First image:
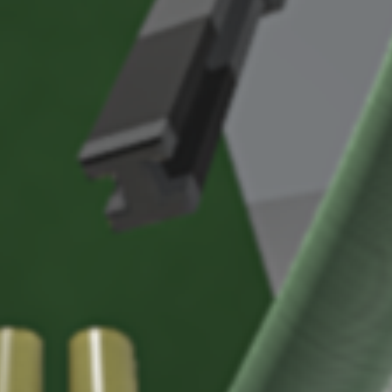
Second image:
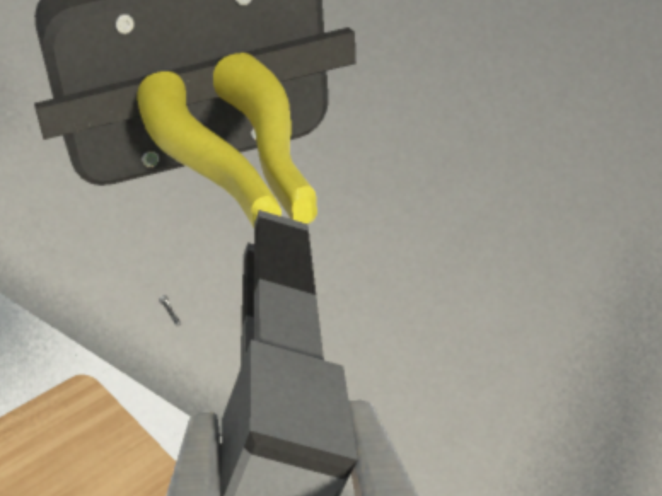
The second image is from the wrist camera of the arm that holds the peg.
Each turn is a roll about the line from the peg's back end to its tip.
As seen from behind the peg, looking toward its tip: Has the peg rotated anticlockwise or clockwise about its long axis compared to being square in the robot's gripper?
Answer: clockwise
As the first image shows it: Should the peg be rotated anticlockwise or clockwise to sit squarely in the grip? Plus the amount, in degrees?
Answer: 23 degrees clockwise
